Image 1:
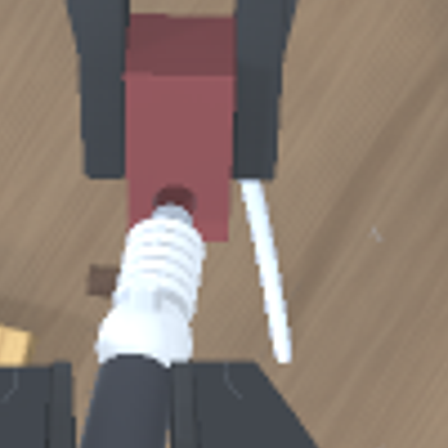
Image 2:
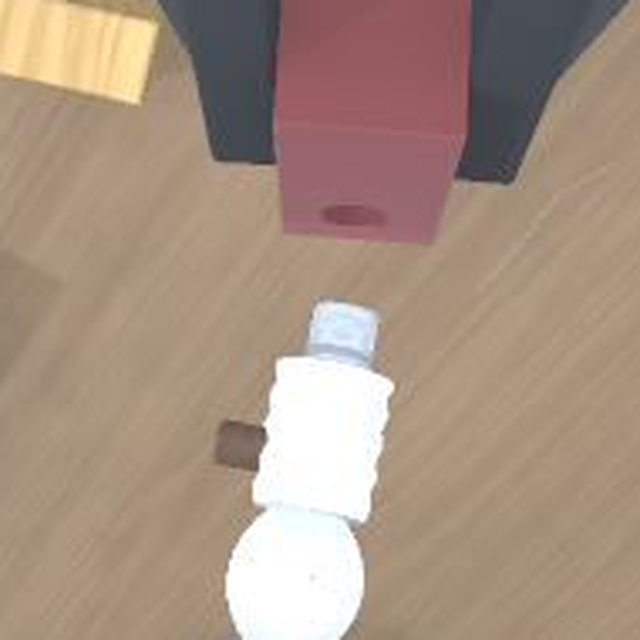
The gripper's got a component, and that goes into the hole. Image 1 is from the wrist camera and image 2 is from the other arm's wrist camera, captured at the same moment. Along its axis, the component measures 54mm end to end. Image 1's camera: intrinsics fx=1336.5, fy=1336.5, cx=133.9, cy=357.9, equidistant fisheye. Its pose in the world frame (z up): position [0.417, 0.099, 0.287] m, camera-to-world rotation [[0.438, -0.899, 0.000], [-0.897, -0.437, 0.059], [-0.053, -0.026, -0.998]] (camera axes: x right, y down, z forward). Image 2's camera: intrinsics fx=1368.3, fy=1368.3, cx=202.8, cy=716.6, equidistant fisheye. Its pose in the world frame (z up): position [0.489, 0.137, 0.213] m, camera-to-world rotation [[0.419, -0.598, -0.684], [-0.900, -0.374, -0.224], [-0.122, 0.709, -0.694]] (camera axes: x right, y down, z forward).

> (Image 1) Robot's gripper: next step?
Swing the component's back end 6.5° to the right, pivoting on its tip. Move the component 5.9 mm away from the viewer. Then slide it straight in.
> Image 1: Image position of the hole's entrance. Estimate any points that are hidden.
(175, 203)
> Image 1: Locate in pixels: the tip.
(172, 220)
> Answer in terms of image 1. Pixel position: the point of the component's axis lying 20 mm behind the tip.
(149, 322)
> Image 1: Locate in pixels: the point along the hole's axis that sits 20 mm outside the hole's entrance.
(171, 298)
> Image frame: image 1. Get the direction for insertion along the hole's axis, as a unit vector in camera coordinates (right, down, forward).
[0.05, -0.72, 0.69]
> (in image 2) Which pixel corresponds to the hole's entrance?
(354, 216)
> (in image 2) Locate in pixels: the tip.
(347, 311)
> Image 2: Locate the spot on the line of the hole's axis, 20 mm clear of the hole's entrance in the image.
(340, 425)
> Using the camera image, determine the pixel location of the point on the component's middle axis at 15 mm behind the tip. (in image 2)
(315, 477)
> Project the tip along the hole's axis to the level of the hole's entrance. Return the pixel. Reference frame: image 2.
(354, 196)
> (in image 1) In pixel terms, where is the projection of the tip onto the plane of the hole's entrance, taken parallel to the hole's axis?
(174, 171)
